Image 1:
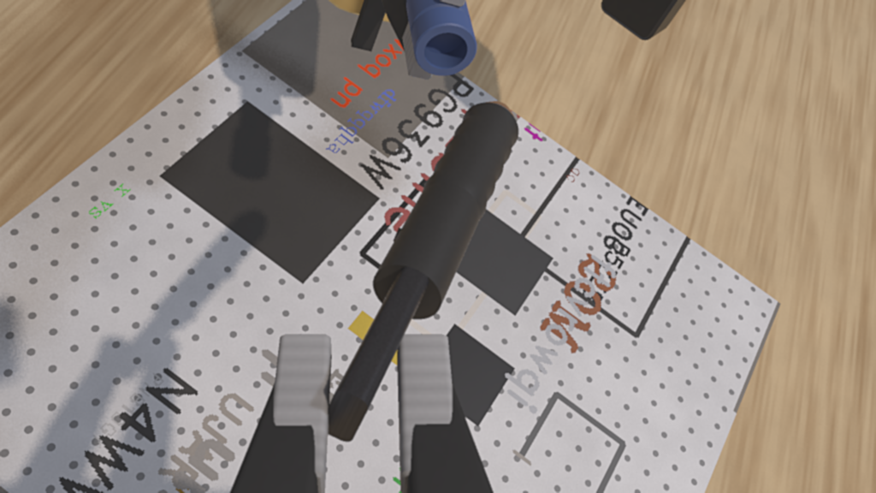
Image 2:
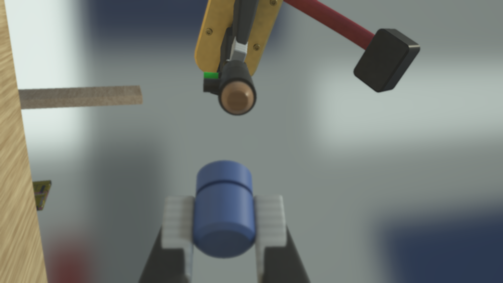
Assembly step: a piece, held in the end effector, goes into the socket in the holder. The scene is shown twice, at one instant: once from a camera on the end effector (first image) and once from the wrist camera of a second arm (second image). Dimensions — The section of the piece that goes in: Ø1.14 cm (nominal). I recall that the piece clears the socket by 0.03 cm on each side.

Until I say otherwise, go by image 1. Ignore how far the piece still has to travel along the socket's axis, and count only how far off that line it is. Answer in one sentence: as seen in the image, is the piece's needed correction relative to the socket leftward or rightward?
Its needed correction is leftward.
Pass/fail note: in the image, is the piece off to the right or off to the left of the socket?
Off to the right
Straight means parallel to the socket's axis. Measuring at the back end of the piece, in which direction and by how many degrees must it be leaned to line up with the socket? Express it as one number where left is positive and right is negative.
-22°
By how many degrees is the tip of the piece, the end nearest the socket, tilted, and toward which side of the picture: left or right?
22° to the right
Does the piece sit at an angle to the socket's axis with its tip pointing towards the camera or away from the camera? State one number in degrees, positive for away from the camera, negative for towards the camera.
16
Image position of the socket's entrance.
[445, 51]
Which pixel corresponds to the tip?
[497, 114]
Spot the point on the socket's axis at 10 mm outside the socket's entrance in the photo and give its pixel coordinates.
[450, 74]
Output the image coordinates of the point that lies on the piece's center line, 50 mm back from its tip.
[434, 237]
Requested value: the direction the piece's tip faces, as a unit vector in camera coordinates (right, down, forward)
[0.31, -0.62, 0.72]
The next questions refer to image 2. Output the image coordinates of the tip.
[237, 100]
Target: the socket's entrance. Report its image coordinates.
[224, 178]
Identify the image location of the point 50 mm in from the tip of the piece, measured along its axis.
[235, 78]
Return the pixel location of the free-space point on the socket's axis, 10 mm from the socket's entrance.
[224, 155]
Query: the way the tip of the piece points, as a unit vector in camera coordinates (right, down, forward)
[0.04, 0.30, -0.95]
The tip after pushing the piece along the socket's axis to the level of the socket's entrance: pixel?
[240, 160]
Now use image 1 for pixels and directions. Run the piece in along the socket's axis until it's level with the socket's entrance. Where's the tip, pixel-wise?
[479, 43]
